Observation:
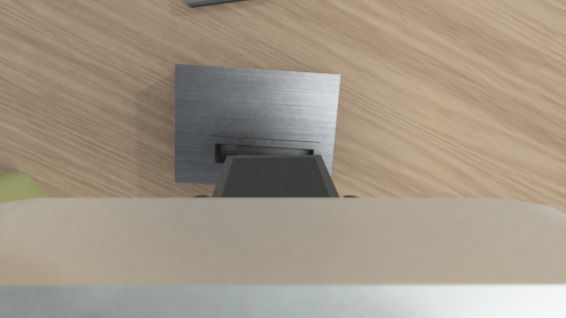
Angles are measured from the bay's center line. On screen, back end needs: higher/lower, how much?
Higher, 7°

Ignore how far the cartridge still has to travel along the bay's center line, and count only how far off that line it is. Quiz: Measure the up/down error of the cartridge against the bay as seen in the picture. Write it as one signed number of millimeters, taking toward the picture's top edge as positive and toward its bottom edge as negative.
-2.1 mm

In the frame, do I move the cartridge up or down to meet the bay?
up

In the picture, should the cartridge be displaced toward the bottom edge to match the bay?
No

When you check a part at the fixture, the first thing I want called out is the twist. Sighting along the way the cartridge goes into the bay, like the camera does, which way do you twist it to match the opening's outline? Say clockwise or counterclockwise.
clockwise

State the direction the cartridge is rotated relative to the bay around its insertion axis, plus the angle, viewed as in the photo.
counterclockwise, 4°

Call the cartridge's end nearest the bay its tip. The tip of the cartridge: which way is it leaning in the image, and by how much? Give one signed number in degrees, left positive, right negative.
2°

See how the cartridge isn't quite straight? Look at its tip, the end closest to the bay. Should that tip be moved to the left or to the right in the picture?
Right

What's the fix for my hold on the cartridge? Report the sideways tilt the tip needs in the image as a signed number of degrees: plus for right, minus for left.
2°

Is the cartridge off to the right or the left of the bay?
It's off to the right.

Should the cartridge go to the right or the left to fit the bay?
It should go to the left.

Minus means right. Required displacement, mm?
5.3 mm
